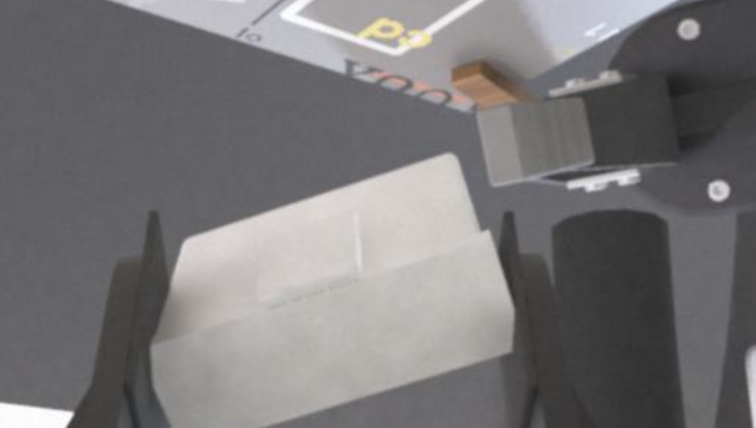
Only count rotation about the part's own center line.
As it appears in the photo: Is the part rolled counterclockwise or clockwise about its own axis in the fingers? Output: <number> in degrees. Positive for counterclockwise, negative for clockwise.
19
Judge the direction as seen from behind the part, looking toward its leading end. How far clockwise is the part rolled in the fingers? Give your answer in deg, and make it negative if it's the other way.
-19
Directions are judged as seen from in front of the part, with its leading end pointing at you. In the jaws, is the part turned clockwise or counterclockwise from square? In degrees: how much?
19° clockwise
